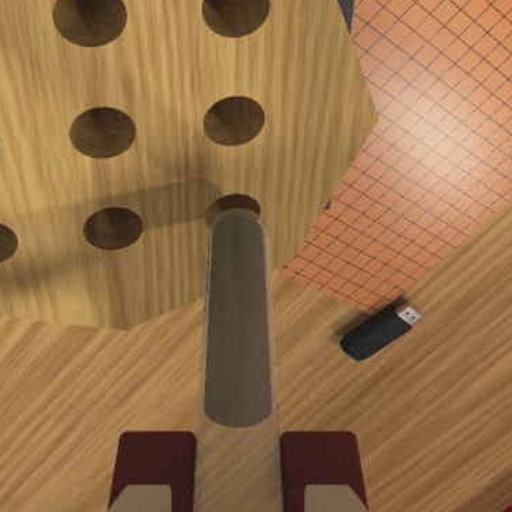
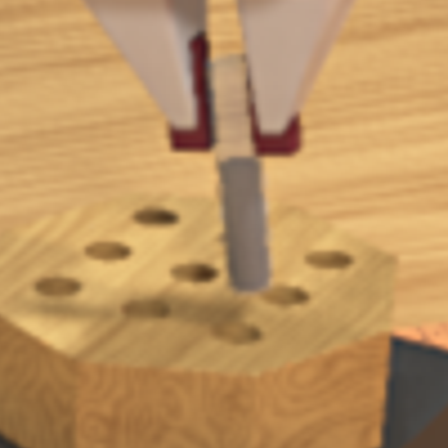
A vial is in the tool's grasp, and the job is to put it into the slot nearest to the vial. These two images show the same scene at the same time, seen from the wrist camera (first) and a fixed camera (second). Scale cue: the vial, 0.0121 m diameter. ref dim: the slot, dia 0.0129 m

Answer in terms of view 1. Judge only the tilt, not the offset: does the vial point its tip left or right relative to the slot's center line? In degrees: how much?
right, 9°

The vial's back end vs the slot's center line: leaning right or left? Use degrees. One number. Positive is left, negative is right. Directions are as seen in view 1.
+9

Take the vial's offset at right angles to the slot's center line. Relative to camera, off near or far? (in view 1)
Near

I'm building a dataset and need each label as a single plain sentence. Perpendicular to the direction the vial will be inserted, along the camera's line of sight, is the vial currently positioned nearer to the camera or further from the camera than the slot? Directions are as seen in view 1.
It is positioned nearer to the camera.
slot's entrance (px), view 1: (232, 215)
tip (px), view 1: (237, 227)
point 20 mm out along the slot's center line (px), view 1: (247, 298)
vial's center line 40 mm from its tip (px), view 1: (237, 469)
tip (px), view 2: (250, 287)
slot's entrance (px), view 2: (237, 333)
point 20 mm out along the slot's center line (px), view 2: (241, 259)
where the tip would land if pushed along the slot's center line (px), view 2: (248, 322)
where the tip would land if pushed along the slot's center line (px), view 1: (231, 191)
